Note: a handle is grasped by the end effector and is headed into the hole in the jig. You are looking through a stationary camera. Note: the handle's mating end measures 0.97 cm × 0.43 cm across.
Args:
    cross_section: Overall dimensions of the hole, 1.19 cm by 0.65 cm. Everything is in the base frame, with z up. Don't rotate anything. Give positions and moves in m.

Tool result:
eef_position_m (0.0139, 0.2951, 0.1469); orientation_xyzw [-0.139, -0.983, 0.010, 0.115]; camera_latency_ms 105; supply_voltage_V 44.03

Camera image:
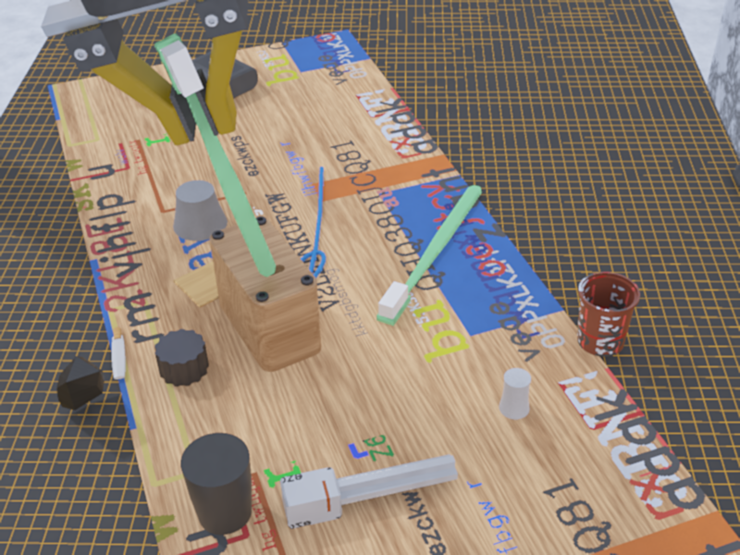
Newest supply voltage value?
44.03 V
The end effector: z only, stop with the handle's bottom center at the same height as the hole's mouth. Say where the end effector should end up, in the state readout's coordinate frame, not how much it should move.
(0.0139, 0.2951, 0.1446)
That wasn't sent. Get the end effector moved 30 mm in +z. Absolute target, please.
(0.0139, 0.2951, 0.1769)
